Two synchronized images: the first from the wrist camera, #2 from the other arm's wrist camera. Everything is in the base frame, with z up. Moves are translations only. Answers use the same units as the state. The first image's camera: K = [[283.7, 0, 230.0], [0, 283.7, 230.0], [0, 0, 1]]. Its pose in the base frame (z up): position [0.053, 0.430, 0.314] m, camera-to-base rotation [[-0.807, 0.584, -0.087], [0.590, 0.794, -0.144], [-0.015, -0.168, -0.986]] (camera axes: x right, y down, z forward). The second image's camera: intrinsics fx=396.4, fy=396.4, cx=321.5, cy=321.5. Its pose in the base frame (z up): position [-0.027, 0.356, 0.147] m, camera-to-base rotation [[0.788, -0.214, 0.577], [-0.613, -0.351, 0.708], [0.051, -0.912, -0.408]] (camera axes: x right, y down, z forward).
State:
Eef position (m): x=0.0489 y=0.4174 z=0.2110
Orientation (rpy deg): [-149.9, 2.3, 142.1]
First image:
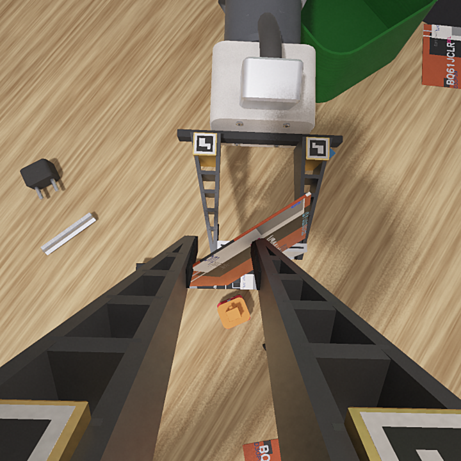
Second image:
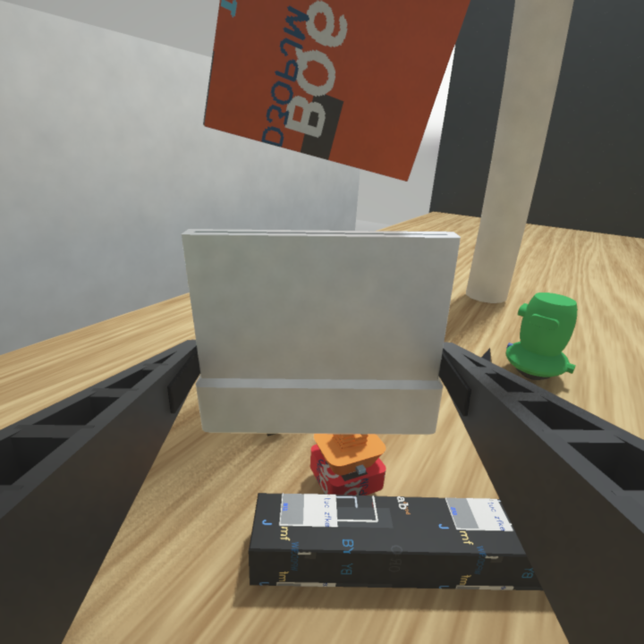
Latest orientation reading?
[-149.9, 2.3, 142.1]

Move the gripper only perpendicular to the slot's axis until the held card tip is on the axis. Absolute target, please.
x=0.0421 y=0.4089 z=0.2108
